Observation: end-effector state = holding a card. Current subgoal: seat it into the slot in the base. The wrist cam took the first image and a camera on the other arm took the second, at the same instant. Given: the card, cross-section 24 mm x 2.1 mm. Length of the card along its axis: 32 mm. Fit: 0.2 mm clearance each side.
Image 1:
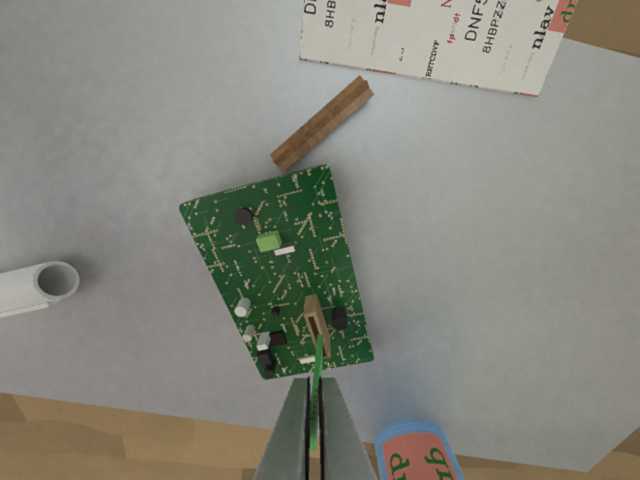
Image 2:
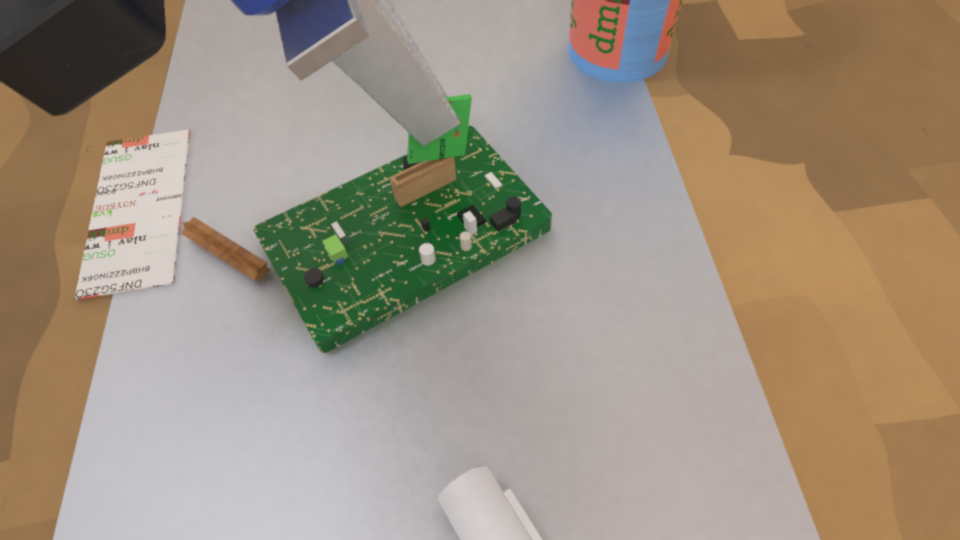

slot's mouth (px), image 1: (317, 337)
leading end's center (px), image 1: (320, 351)
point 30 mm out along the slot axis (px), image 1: (315, 405)
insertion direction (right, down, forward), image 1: [0.01, -0.37, 0.93]
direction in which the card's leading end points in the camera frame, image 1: [0.08, -0.49, 0.87]
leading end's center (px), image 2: (436, 157)
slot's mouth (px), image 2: (422, 166)
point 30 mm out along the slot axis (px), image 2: (412, 111)
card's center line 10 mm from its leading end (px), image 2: (437, 140)
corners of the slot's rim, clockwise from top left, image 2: (394, 177), (445, 152), (448, 156), (397, 181)
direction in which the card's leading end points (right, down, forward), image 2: [-0.11, 0.54, 0.84]
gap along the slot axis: 1.8 mm
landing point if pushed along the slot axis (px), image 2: (436, 160)
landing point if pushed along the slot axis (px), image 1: (320, 348)

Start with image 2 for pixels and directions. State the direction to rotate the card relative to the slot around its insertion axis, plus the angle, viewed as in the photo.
counterclockwise, 15°

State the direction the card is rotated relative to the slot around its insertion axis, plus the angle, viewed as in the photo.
clockwise, 15°

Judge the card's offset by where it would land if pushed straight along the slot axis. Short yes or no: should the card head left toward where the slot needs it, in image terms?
Yes

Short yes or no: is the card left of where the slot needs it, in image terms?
No

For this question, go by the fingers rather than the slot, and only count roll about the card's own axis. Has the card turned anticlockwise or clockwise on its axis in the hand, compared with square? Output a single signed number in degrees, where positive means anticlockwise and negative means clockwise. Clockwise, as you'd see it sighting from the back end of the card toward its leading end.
1

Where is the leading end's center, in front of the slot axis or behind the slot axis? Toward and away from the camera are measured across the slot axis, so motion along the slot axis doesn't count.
behind

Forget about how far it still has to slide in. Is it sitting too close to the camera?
No

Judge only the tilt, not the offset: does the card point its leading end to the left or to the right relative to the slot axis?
left

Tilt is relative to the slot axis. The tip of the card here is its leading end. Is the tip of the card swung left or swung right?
It's swung left.

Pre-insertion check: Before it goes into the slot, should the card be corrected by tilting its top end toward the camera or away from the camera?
Its top end should be tilted 3° away from the camera.

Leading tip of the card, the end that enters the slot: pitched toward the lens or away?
Away

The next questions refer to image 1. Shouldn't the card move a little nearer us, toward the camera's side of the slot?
Yes

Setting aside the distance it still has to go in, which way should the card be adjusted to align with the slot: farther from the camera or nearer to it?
Nearer
